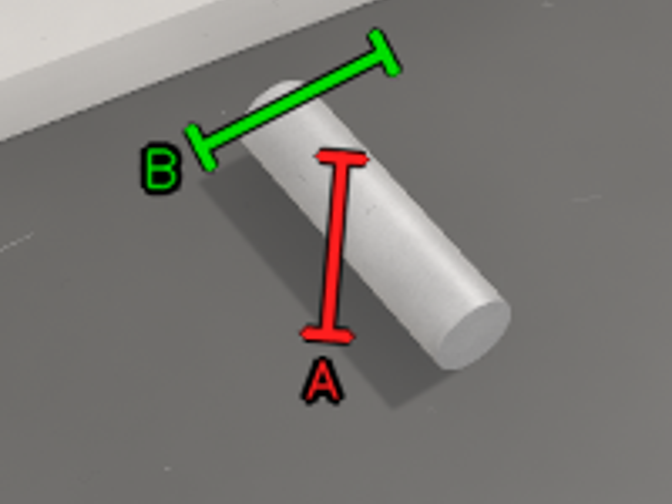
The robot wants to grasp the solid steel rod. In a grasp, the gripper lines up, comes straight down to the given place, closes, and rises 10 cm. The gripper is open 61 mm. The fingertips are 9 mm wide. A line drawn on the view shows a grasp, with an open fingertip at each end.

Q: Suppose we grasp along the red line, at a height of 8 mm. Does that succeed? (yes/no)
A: no
